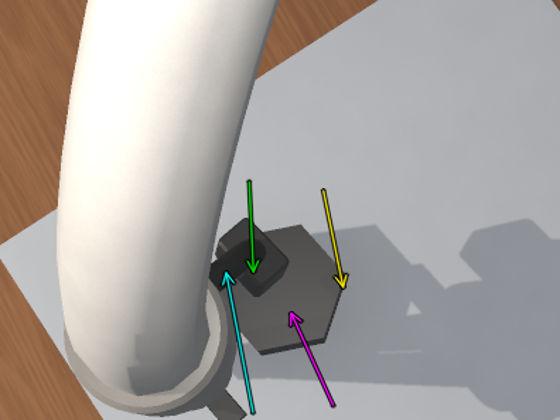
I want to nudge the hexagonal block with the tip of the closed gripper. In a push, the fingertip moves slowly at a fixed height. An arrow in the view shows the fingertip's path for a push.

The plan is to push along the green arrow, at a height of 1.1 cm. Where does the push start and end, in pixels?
From [249, 181] to [253, 271]

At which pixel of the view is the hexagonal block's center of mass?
[280, 291]

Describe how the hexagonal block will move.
It slides, and turns counterclockwise by about 20° (seen from above).
